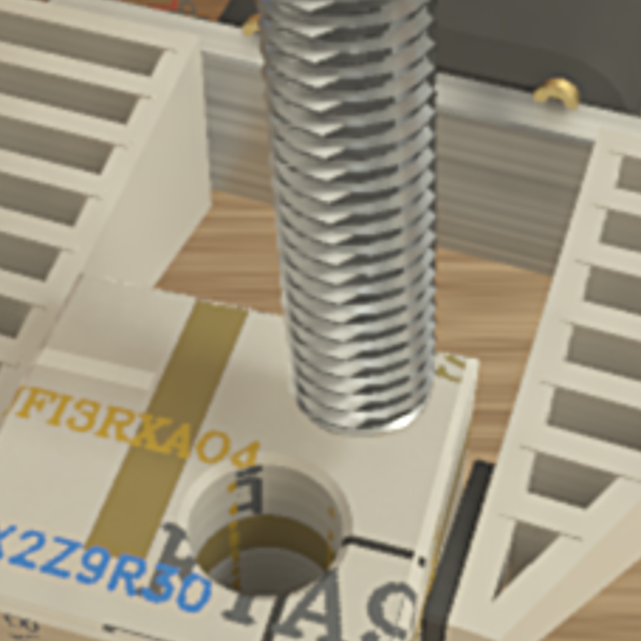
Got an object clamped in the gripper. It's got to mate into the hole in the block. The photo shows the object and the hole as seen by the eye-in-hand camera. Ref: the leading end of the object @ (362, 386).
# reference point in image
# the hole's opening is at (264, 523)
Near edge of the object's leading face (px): (363, 440)
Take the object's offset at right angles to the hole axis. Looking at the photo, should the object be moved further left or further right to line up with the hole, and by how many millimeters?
Further left, 8 mm
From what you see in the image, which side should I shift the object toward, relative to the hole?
The left
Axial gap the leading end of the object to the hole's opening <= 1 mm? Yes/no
No
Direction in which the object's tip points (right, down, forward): [0.08, 0.76, 0.64]
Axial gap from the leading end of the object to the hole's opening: 9 mm
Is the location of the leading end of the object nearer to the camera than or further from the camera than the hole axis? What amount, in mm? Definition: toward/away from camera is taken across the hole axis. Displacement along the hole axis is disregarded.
Further, 8 mm
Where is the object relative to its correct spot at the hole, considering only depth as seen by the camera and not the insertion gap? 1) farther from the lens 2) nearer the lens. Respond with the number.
1
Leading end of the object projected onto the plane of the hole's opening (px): (359, 451)
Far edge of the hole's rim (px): (267, 459)
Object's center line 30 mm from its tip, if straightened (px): (376, 104)
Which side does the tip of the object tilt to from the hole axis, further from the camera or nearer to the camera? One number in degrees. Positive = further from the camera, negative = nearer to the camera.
-4
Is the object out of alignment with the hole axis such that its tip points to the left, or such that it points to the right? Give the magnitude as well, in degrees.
Right, 3 deg
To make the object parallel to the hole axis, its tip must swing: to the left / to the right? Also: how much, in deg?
Left, 3 deg
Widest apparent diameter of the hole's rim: 157 px
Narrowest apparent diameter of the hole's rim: 132 px
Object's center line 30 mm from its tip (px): (349, 87)
